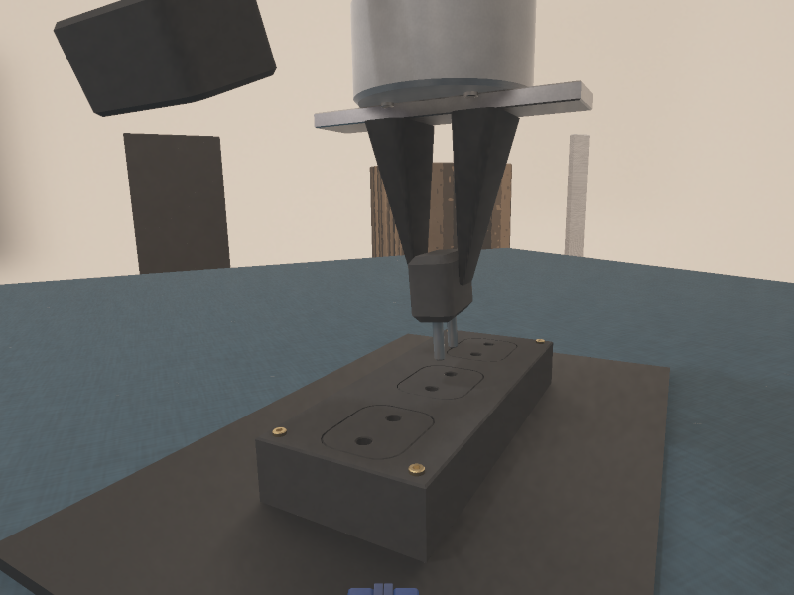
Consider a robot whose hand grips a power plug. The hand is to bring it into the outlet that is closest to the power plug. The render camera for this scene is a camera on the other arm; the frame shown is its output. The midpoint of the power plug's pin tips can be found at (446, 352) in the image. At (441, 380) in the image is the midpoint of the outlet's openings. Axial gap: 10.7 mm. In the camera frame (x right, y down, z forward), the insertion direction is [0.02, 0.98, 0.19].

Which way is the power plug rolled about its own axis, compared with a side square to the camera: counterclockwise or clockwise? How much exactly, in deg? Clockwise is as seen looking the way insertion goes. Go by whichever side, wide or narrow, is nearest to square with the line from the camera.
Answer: 18 degrees clockwise

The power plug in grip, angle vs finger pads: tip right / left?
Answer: Right

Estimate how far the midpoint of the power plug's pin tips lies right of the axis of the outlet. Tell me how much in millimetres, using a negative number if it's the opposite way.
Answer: 2

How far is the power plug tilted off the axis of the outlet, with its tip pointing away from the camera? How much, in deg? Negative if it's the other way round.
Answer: -2

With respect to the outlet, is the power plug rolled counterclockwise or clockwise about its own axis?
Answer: Counterclockwise

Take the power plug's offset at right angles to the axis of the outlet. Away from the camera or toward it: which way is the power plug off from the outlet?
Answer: away

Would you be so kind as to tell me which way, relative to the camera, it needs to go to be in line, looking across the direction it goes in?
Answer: Toward the camera

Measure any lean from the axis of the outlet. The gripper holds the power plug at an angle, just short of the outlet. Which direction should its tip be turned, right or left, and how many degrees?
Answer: Left, 4 degrees

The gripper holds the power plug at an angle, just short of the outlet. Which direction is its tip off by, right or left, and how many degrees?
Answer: Right, 4 degrees

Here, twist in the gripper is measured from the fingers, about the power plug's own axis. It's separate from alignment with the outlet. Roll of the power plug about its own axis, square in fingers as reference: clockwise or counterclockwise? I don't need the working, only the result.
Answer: Counterclockwise
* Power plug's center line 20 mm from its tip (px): (443, 306)
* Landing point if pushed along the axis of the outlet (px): (446, 376)
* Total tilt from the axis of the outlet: 4 degrees
